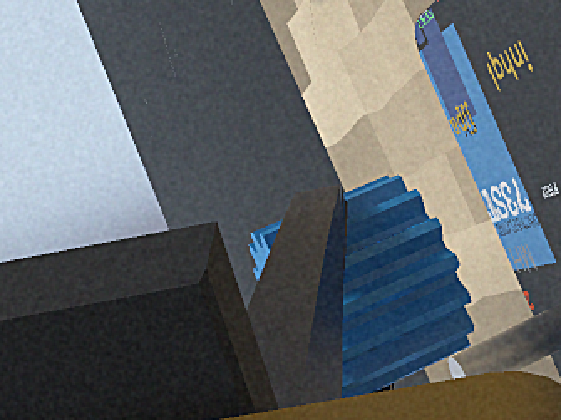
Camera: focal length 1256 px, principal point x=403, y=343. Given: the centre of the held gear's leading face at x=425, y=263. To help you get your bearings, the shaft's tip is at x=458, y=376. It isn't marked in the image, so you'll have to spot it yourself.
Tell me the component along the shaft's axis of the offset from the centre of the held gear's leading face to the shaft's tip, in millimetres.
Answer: 6.9 mm
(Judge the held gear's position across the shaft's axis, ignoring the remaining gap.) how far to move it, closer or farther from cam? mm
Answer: farther, 34.1 mm
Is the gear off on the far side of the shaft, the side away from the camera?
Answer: No
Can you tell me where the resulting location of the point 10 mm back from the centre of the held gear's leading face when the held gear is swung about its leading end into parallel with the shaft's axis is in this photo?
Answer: x=365, y=290
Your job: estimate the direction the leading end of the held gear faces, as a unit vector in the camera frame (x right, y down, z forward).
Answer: [0.87, -0.41, 0.27]
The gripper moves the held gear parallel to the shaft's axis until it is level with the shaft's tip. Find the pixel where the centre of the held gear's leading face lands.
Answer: x=465, y=244
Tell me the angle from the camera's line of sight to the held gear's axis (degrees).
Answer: 72°
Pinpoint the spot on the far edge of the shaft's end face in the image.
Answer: x=453, y=378
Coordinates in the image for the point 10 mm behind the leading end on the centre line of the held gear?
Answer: x=365, y=289
